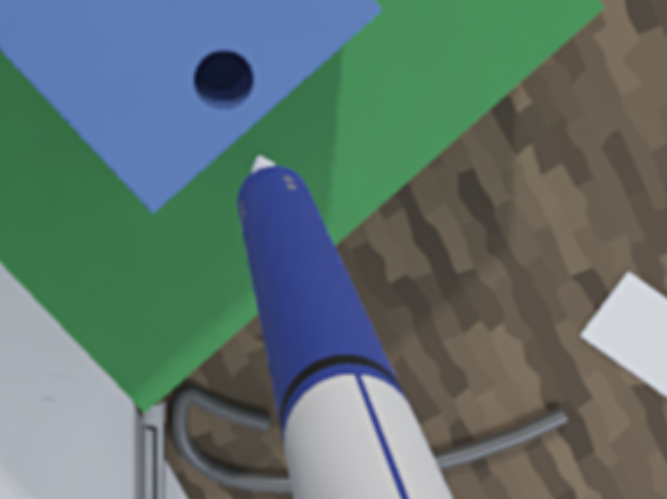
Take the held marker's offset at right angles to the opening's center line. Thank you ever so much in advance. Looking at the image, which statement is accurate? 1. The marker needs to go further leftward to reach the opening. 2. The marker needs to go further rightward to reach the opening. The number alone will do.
1
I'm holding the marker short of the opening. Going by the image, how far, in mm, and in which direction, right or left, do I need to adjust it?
2.9 mm, left
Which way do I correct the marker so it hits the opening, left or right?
left
